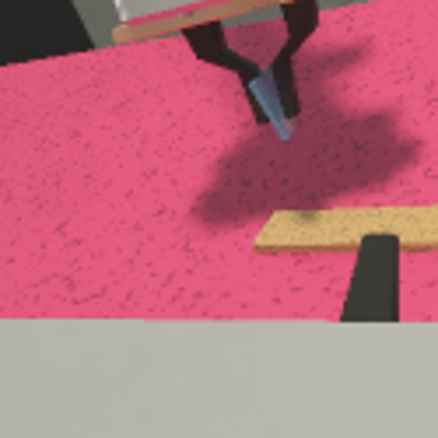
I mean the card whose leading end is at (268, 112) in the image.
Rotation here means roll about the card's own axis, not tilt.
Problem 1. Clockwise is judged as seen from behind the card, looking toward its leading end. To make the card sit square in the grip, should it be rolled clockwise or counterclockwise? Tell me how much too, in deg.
16 degrees counterclockwise

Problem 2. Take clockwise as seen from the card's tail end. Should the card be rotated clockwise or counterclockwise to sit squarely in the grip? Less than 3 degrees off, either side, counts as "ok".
counterclockwise
